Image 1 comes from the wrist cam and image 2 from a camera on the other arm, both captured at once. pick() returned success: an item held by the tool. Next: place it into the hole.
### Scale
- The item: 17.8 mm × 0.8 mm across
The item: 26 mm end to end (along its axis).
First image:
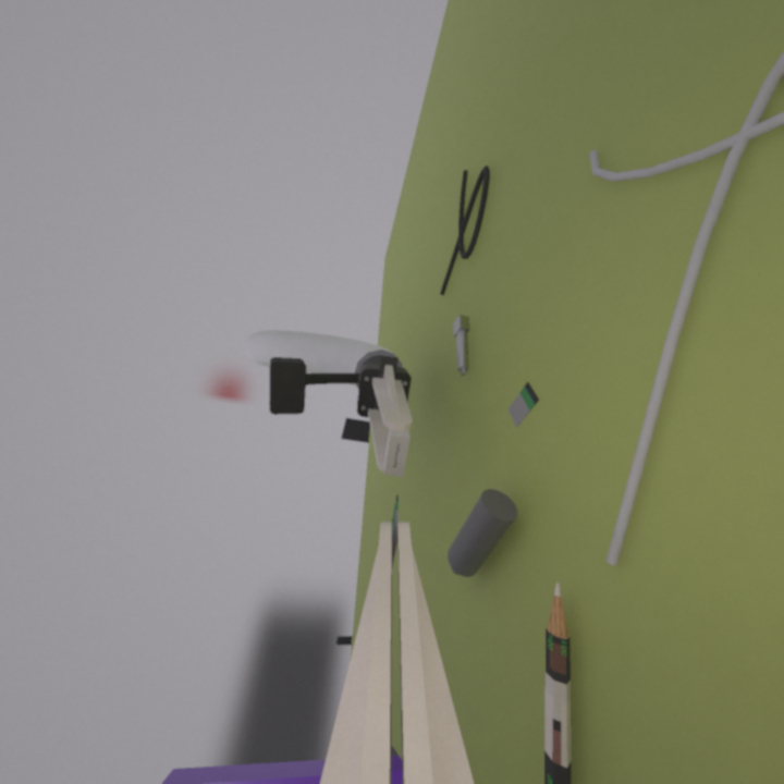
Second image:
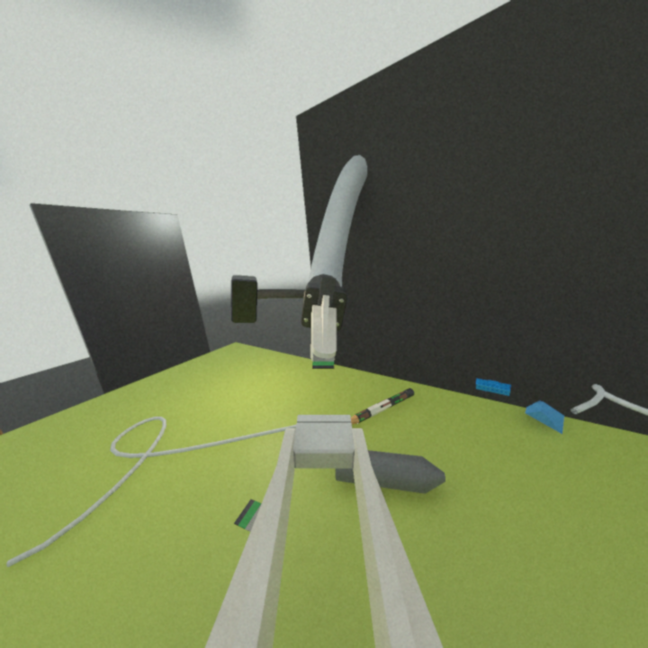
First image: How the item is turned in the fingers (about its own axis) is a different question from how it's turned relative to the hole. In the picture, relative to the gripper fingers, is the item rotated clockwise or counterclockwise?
It's rotated clockwise.

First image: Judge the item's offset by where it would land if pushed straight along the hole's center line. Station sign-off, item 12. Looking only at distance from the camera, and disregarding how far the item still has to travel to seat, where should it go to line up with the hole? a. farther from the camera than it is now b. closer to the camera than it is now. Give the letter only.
a
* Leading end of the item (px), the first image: (394, 509)
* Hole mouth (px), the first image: (396, 456)
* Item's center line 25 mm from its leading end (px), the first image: (394, 550)
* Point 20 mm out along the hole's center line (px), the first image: (397, 473)
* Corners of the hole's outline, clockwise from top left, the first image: (397, 444), (400, 444), (396, 468), (393, 468)
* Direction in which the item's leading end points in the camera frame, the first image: [0.00, -0.30, 0.96]
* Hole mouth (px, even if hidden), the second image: (323, 423)
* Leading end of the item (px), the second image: (323, 368)
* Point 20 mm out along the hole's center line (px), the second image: (323, 400)
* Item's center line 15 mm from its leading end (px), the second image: (323, 358)
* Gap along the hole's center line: 54.0 mm
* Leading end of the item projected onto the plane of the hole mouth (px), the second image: (322, 421)
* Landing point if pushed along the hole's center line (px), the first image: (394, 455)

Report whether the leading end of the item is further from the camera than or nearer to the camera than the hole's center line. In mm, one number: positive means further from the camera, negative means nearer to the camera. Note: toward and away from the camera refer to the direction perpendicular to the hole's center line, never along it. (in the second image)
-1.8
